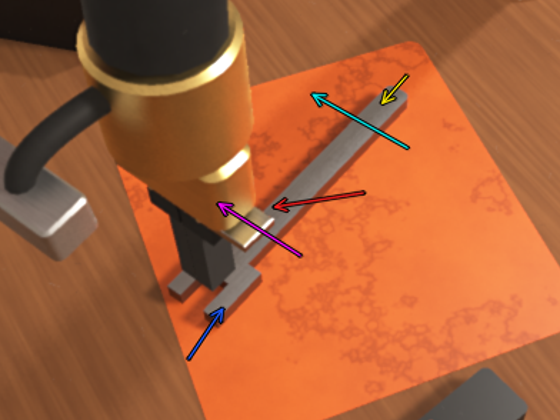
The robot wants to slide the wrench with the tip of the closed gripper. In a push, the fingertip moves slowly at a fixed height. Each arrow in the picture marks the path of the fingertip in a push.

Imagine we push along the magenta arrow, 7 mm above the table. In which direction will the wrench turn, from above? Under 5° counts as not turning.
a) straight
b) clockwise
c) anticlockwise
b
